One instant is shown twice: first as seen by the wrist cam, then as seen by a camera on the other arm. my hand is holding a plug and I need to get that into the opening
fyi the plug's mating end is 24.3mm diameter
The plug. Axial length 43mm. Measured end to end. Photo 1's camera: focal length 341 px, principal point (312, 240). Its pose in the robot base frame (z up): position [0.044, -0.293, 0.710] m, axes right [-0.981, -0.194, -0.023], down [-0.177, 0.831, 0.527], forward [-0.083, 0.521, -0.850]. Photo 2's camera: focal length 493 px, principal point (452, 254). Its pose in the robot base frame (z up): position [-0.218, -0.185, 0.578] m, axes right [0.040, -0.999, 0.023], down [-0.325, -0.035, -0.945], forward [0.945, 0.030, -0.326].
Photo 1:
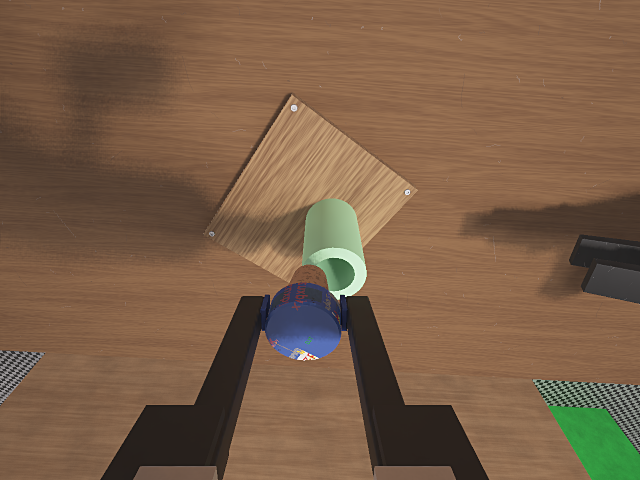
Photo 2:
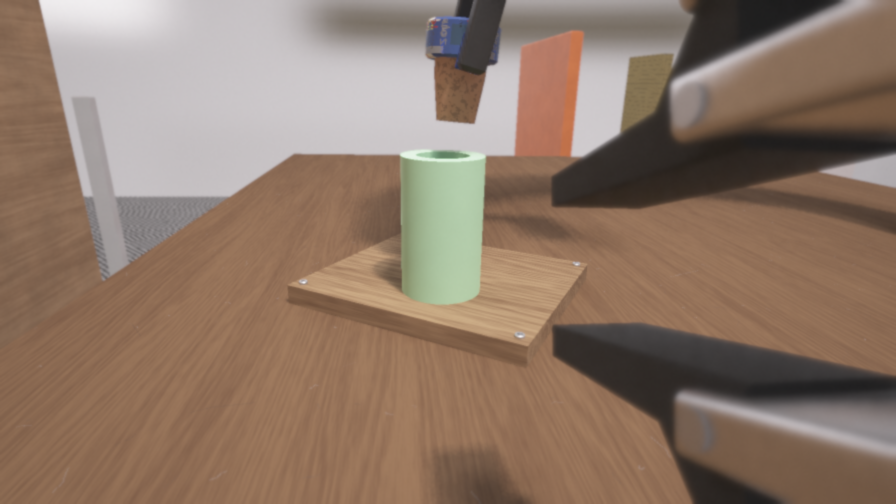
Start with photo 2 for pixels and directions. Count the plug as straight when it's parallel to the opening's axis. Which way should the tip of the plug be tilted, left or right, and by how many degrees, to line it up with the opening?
Right, 4 degrees

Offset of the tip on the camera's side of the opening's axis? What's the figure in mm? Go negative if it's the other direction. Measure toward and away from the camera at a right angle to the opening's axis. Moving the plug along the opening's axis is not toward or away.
-15

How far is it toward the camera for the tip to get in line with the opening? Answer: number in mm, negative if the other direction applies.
15

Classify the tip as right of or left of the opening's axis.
right

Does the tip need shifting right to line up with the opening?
no

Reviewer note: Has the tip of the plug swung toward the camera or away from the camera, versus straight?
The tip has swung 3° toward the camera.

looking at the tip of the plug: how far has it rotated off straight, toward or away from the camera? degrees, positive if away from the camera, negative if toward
-3°
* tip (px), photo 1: (309, 278)
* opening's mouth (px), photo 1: (333, 275)
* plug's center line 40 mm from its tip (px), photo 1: (303, 328)
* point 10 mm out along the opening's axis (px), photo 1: (334, 285)
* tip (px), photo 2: (455, 122)
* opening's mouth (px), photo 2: (443, 155)
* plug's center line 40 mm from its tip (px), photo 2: (463, 31)
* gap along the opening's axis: 14 mm
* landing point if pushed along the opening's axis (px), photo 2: (454, 151)
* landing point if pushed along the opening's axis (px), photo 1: (310, 264)

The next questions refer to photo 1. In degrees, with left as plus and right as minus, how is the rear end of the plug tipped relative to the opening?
+2°

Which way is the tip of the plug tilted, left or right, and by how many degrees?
Right, 2 degrees

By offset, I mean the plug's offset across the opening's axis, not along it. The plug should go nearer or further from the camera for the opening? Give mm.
Further, 8 mm.
